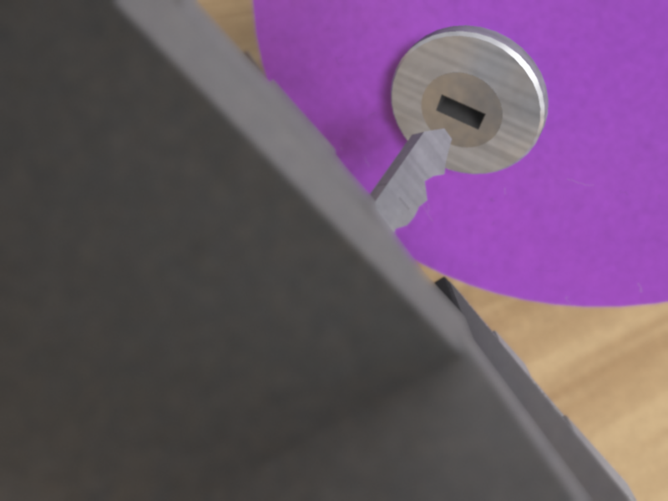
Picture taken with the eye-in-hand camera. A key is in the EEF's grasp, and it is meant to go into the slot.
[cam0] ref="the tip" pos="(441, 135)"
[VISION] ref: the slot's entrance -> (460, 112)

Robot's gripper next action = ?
Swing the key's back end 13° closer to the camera, pivoting on its tip. Roll it 41° counterclockwise, as seen from its back end. Shift the key 1 mm farther from the camera. Then guide it straight in.
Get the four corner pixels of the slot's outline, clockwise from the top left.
(441, 94), (486, 113), (478, 129), (435, 110)
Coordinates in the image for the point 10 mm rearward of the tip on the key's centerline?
(405, 188)
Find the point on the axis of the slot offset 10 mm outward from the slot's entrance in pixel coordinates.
(433, 150)
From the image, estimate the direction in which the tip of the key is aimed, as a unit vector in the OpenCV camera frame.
[0.55, -0.78, 0.30]
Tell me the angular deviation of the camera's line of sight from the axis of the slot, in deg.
37
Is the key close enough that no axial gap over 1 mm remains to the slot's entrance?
No
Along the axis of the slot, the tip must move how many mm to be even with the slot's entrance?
7 mm
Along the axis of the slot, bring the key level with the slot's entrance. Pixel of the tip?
(461, 107)
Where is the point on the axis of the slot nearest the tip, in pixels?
(441, 140)
